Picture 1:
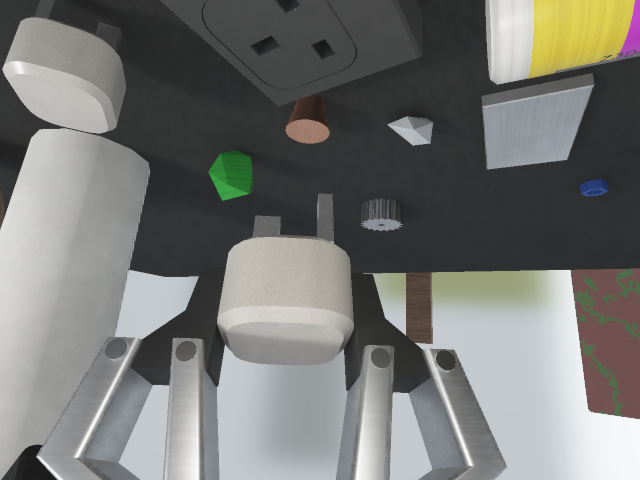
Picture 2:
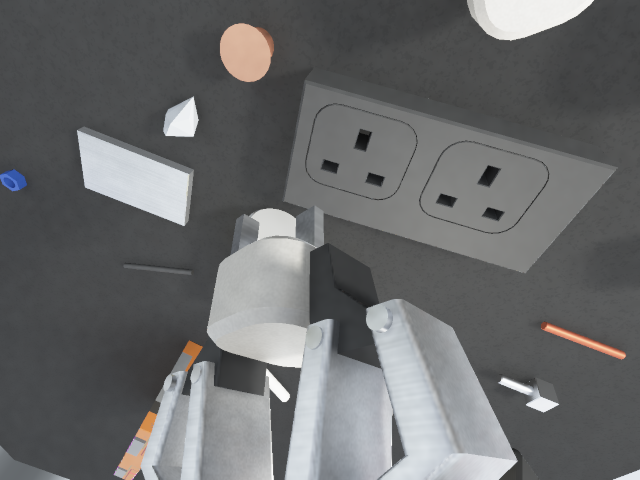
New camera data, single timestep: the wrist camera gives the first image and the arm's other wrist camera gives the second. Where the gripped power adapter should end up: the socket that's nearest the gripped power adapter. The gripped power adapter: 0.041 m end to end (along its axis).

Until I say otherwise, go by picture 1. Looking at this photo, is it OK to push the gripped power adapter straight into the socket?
Not yet. Swing the gripped power adapter's rear end 19.8° farther from the camera, pivoting on its leading end. Turn it 36.1° counterclockwise, as seen from its rear end. Shift the gripped power adapter 9.3 mm left and 11.9 mm closer to the camera. Then push it straight in.
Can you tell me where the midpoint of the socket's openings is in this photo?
(282, 38)
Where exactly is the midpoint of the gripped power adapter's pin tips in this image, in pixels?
(291, 219)
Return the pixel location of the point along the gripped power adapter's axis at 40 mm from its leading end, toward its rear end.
(285, 343)
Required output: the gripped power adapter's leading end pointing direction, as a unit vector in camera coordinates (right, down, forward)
[0.02, -0.81, 0.58]
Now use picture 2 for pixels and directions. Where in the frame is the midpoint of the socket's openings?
(357, 155)
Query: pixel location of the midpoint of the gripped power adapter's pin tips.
(293, 222)
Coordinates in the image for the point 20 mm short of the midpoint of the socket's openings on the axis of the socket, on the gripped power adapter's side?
(352, 177)
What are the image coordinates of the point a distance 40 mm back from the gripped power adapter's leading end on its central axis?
(287, 345)
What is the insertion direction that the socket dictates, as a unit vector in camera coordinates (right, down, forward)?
[0.22, -0.60, 0.77]
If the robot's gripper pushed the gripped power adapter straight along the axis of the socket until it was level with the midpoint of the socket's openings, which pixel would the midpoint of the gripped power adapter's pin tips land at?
(326, 145)
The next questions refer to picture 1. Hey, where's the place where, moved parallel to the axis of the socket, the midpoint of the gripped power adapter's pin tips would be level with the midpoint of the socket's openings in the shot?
(306, 67)
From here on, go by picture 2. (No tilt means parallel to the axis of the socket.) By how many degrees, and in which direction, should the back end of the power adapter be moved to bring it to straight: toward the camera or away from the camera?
13.3°, toward the camera
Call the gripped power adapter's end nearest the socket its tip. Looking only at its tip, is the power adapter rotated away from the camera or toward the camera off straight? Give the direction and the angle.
Toward the camera, 13.3°
